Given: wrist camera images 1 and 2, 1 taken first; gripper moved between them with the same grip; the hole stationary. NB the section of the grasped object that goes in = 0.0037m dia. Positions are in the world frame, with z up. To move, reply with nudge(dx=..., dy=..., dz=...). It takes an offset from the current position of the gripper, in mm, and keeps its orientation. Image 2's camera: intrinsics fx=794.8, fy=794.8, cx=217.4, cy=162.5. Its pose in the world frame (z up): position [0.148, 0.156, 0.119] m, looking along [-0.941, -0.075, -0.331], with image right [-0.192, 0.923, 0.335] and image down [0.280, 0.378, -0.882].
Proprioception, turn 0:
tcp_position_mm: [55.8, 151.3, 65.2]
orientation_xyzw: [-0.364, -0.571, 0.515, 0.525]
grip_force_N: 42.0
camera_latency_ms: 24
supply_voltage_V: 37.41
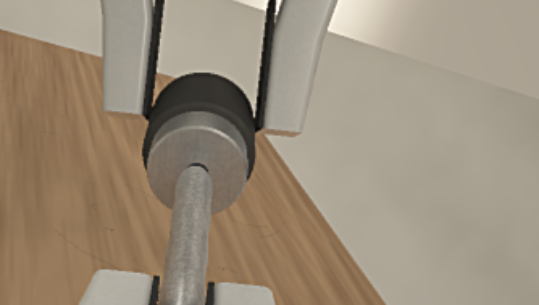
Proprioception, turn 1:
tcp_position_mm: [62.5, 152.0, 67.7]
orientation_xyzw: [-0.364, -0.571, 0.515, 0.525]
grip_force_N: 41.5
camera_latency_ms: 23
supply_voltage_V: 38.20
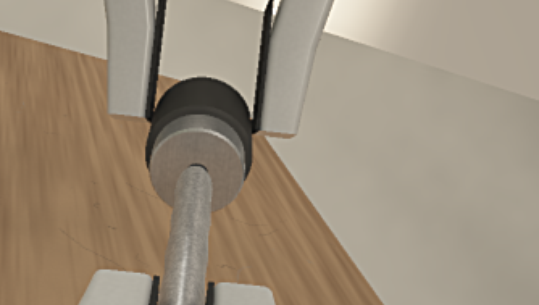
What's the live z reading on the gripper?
67.7 mm
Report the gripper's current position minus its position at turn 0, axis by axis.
[6.7, 0.7, 2.5]
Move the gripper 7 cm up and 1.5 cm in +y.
nudge(dx=0.0, dy=15.0, dz=70.0)
